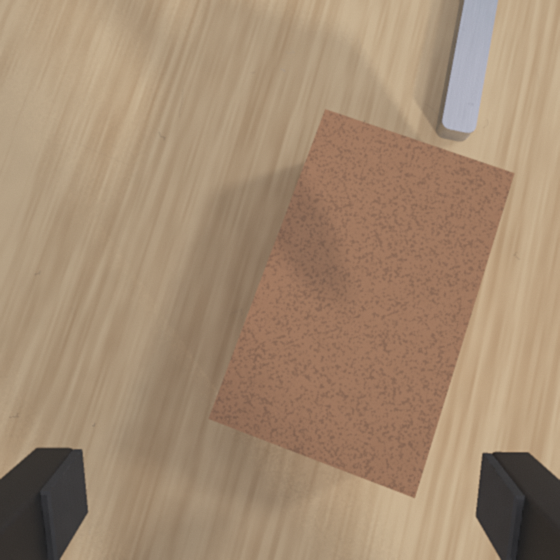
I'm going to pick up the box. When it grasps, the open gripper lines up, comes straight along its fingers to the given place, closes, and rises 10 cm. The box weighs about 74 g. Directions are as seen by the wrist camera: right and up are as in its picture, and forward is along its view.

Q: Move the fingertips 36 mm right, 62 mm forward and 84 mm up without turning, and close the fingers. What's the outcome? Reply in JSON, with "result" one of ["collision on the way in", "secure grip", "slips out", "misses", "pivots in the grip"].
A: {"result": "secure grip"}

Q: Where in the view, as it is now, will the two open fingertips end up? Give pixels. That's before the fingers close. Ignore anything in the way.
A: [253, 182] and [501, 183]

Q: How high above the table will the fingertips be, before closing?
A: 23 mm
